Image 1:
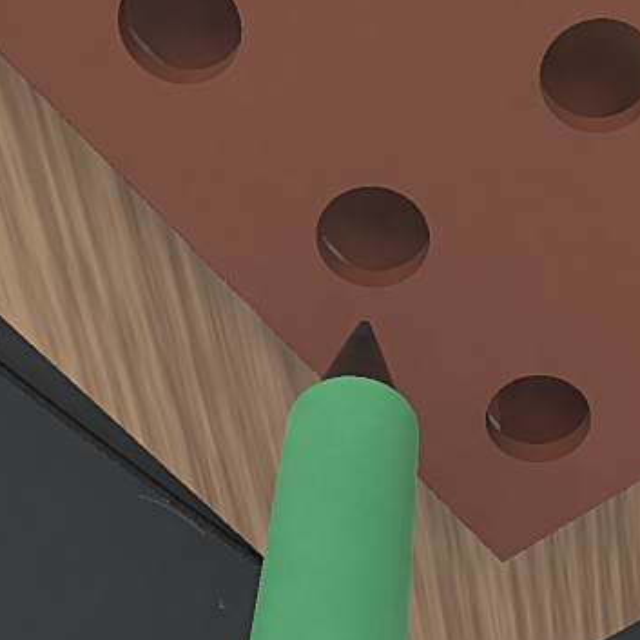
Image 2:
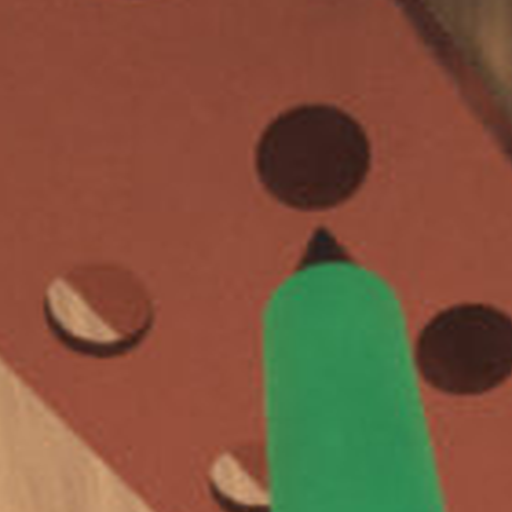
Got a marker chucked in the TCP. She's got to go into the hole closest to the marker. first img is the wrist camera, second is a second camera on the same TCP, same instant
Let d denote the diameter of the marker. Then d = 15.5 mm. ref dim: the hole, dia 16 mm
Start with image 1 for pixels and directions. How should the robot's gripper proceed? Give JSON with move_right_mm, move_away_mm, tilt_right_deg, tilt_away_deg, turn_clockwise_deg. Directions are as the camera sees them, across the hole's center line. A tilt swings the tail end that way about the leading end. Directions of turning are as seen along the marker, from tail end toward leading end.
{"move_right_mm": -0.2, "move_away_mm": 0.0, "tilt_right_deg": 0, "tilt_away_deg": 0, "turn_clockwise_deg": 0}
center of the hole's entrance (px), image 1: [372, 238]
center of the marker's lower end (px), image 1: [364, 325]
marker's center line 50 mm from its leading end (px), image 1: [337, 574]
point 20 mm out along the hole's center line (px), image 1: [364, 310]
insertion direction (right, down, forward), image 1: [0.00, -0.58, 0.81]
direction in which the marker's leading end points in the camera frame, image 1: [0.00, -0.59, 0.81]
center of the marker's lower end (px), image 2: [321, 232]
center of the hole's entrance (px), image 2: [313, 158]
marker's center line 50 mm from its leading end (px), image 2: [349, 460]
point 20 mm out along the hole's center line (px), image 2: [321, 219]
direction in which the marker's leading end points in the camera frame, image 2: [0.00, -0.50, 0.87]
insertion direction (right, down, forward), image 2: [0.00, -0.50, 0.87]
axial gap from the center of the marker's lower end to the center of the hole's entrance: 23.7 mm
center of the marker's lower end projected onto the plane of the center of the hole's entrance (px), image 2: [311, 158]
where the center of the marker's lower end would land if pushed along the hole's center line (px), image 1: [374, 238]

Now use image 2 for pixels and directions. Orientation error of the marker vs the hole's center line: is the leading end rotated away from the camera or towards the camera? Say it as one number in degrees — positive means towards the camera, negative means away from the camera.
0

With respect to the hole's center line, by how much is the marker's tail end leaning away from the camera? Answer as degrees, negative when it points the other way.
0
